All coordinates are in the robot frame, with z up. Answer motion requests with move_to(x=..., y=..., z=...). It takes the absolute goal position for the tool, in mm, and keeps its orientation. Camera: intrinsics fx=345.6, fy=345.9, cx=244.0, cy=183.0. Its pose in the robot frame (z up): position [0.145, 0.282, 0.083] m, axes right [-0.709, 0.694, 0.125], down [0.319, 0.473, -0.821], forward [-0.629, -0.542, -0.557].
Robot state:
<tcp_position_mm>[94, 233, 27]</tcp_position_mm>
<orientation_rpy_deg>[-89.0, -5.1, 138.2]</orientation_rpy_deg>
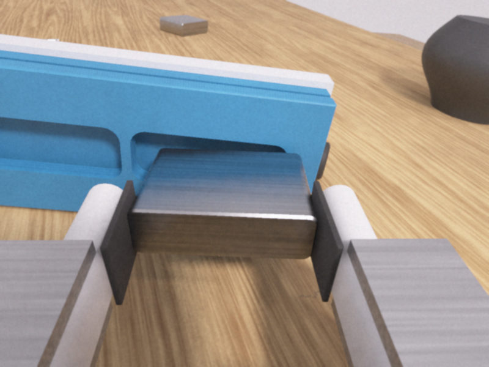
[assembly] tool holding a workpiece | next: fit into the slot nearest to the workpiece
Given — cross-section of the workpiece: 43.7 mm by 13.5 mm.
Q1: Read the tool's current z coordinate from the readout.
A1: 27 mm
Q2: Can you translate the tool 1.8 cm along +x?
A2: move_to(x=112, y=233, z=27)
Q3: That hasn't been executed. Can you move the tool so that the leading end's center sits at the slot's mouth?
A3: move_to(x=97, y=227, z=27)
